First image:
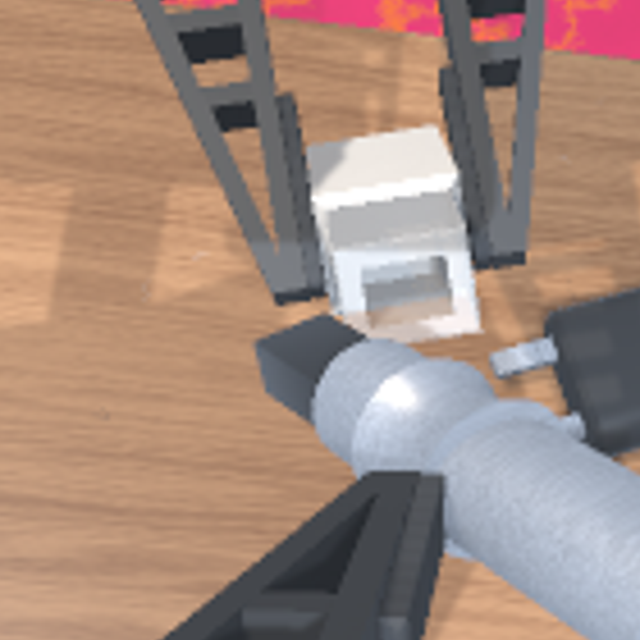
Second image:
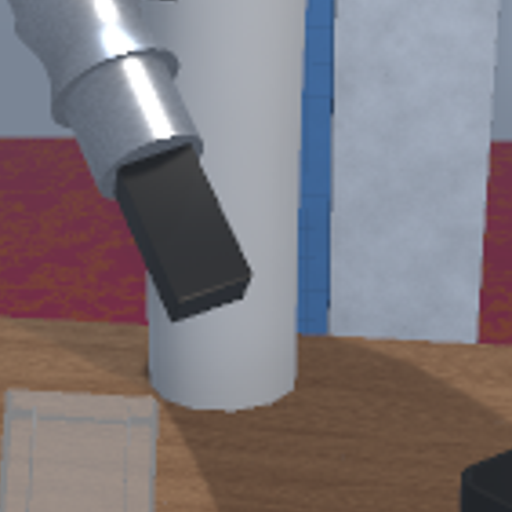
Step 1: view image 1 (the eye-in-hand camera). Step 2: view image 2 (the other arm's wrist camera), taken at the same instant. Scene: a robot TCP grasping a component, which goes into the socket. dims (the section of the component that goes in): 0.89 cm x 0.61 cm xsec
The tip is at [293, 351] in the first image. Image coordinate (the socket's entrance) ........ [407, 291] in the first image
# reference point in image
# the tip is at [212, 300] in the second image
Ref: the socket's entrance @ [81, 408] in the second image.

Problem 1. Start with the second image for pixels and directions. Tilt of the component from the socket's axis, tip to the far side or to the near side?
near side
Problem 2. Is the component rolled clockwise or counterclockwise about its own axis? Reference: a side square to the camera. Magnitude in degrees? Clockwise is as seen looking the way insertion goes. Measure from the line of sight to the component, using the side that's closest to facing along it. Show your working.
Across its tip, its midline runs from [176, 312] to [247, 288]
Square to the camera, that would run from [177, 316] to [247, 284]
So it's rolled about 17° counterclockwise
=> counterclockwise, 17°
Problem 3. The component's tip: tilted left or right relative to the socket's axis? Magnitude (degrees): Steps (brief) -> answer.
Tip at [212, 300]
30 mm back along its center line: [110, 79]
If it were straight, that would be at [220, 55]
The difference has a component of 108.8 px left
At about 8.62 px/mm, that's 108.8 / 8.62 = 12.6 mm
Its rear end leans asin(12.6 / 30) = 25° that way, so its tip points right
=> right, 25°
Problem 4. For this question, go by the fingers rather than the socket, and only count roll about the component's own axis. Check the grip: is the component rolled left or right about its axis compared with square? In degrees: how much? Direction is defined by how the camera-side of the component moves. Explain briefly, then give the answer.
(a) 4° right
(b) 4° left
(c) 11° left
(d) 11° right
Across its tip, its midline runs from [176, 312] to [247, 288]
Square in the fingers, that would run from [176, 315] to [247, 285]
So it's rolled about 11° right
=> d
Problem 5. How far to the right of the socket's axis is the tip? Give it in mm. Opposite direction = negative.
+13.5
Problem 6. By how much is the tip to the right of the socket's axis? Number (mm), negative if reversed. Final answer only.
+13.5
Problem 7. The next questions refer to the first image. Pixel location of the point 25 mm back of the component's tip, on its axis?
[408, 423]
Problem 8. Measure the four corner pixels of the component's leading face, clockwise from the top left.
[253, 341], [322, 313], [333, 361], [265, 389]
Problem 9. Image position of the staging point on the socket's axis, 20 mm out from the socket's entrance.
[423, 348]
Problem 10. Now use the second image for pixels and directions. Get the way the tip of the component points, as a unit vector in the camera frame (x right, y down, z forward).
[0.34, 0.88, -0.34]
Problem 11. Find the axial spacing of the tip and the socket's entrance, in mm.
13.1 mm
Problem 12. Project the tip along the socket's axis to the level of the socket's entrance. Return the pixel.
[208, 416]
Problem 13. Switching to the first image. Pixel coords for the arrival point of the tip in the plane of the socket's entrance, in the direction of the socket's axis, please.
[292, 313]
